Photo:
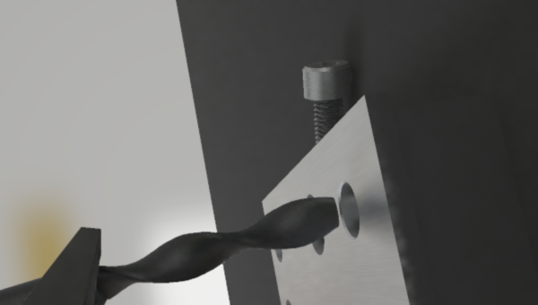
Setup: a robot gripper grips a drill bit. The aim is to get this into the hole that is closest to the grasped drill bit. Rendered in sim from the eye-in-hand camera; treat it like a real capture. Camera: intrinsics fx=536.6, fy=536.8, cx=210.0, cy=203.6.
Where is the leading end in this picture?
[335, 212]
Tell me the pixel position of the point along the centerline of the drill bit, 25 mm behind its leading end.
[246, 239]
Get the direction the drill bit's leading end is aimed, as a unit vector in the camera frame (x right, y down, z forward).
[0.95, -0.29, -0.07]
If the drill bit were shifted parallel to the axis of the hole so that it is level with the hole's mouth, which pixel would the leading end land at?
[348, 210]
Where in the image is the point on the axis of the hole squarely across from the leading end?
[335, 212]
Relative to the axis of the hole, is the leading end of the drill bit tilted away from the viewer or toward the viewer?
Toward
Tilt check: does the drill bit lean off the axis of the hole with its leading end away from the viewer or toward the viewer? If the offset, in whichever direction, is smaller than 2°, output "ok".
Toward
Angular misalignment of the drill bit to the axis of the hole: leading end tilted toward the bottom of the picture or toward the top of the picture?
Up
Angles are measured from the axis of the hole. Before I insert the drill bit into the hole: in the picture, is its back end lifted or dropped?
Dropped
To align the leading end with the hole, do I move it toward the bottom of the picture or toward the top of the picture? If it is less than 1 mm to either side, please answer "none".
none
